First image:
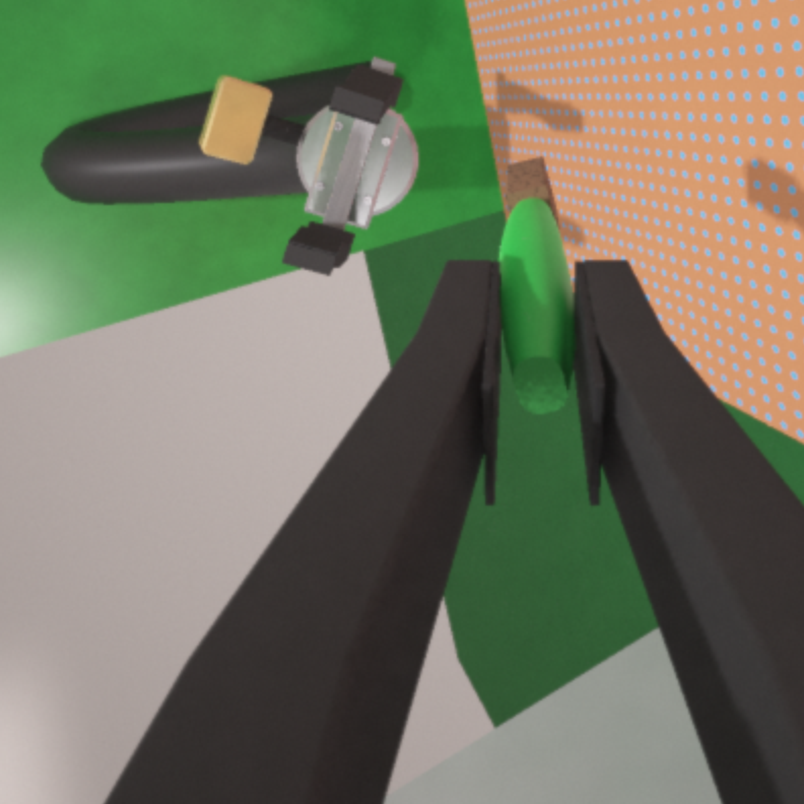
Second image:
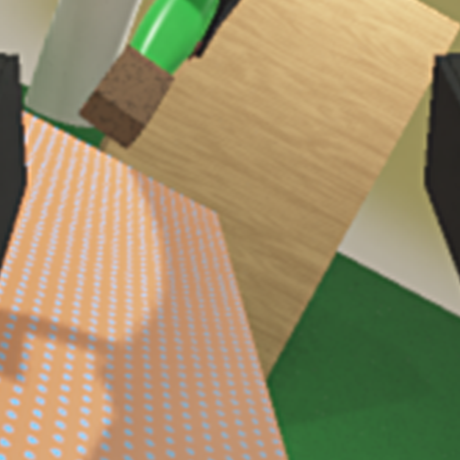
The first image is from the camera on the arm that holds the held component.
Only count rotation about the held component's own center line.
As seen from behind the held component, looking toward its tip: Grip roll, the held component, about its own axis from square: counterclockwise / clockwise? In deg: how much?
14° counterclockwise

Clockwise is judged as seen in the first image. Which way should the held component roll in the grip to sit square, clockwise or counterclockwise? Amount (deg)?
14° clockwise
